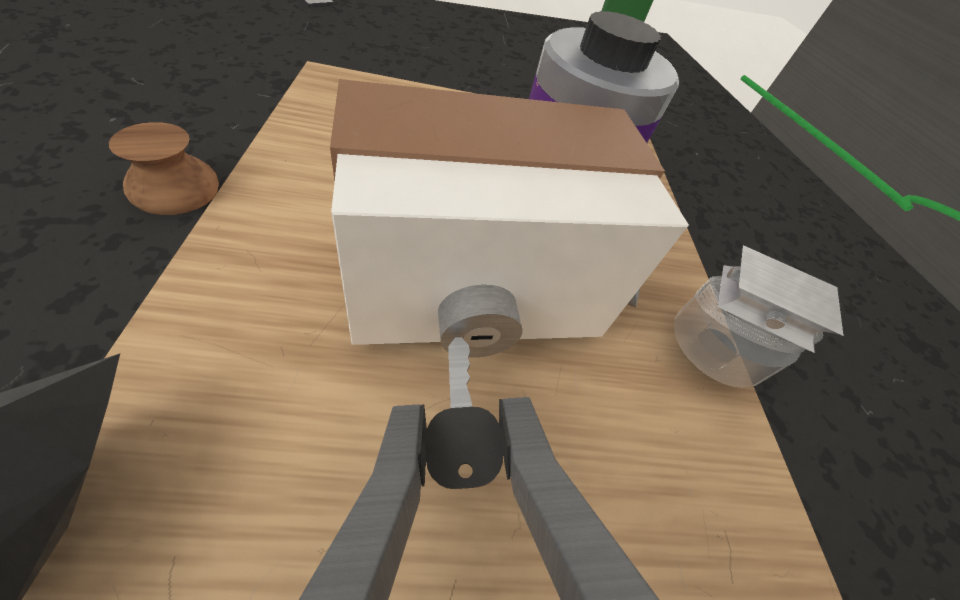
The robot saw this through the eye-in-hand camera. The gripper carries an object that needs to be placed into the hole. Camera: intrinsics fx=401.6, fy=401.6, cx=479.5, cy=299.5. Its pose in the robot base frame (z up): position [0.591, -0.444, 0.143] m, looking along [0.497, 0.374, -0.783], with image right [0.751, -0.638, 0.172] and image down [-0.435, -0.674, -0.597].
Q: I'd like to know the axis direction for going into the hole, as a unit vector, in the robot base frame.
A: [0.53, 0.85, 0.00]
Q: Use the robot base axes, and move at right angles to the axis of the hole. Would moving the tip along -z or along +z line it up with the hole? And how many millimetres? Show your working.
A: Move right ≈ 7.8 mm, along [0.82, -0.52, 0.23]
Move farther from the camera ≈ 3.9 mm, along [0.19, -0.12, -0.97]
z: 7.8 × 0.23 + 3.9 × -0.97 = -2.0 mm
So: 2.0 mm -z
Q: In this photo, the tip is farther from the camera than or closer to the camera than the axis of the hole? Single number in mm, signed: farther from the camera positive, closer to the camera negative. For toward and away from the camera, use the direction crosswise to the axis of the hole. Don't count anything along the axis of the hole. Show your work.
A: Tip at (458, 338), hole at (481, 337)
Gap along the axis ≈ 1.3 mm
Pushed straight in, it lands at (458, 335)
Its miss has a component of 5.9 px closer to the camera
Scale that way ≈ 1.52 px/mm
Offset = 5.9 / 1.52 = 3.9 mm
So: -3.9
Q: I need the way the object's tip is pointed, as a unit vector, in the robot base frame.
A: [0.56, 0.82, 0.14]
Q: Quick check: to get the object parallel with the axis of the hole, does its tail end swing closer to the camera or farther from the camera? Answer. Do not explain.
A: closer
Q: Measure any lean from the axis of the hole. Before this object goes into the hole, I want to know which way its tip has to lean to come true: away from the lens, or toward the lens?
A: Away from the lens
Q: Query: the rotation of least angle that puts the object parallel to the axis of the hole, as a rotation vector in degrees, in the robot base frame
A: [-7, 4, 2]
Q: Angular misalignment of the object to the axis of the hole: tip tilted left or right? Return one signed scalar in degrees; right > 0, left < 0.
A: +4
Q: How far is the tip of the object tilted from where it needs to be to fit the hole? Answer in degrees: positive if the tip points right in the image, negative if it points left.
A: +4°
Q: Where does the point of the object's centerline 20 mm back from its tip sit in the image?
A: (461, 398)
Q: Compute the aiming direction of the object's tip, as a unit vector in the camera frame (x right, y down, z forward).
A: [-0.07, -0.88, 0.48]
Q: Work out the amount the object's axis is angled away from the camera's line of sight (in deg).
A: 67
